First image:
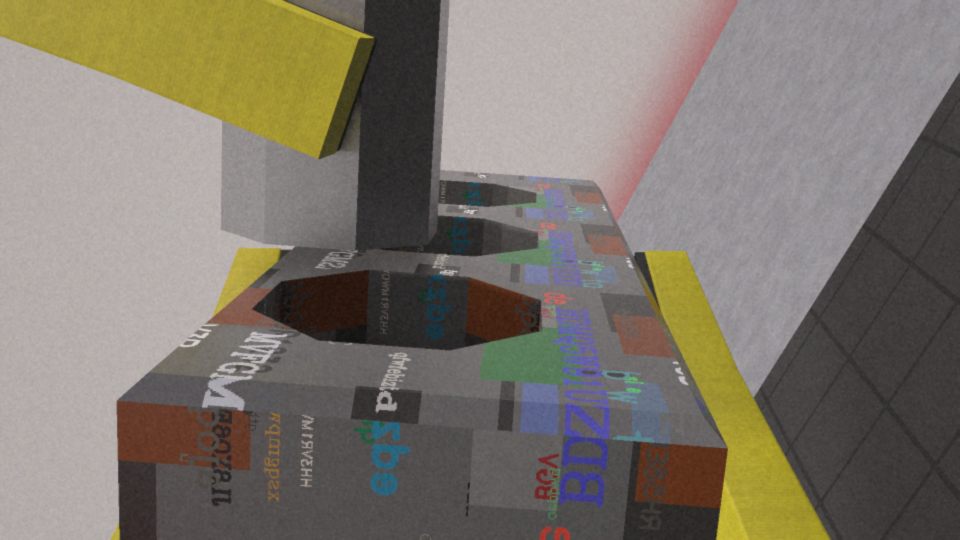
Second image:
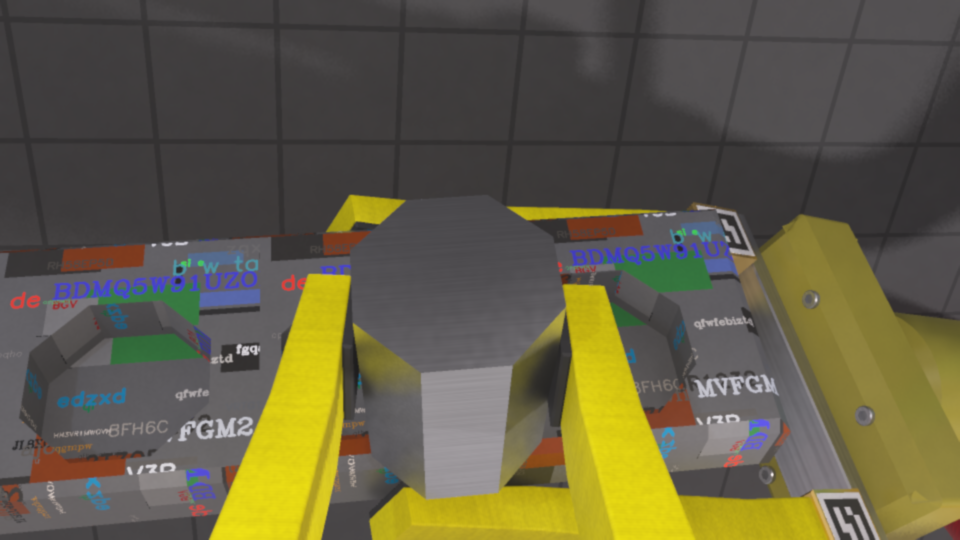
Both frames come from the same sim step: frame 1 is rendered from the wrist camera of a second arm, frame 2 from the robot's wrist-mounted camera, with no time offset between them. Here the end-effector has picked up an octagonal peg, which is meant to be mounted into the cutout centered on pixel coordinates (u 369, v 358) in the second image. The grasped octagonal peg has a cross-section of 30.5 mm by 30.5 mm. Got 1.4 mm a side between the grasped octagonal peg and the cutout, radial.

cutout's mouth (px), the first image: [438, 232]
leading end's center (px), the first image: [332, 230]
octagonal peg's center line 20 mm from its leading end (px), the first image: [337, 97]
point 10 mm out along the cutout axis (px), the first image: [441, 173]
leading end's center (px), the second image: [453, 417]
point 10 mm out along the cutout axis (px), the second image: [368, 330]
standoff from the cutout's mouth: 2 mm
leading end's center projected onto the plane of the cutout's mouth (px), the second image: [453, 422]
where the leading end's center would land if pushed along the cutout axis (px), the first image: [332, 243]

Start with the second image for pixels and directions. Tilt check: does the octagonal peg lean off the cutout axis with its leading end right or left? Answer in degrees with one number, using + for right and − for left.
2

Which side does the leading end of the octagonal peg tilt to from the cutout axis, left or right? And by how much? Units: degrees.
2° right

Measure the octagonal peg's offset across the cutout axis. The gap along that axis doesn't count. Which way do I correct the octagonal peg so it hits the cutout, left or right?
left

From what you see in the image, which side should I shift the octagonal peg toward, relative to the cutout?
The left

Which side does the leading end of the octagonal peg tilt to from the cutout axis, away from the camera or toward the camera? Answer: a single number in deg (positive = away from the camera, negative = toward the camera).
0

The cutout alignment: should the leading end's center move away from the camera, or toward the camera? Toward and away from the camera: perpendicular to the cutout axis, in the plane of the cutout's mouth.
away

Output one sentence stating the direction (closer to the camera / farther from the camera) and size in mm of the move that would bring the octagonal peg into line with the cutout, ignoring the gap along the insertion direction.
Move it 14 mm farther from the camera.
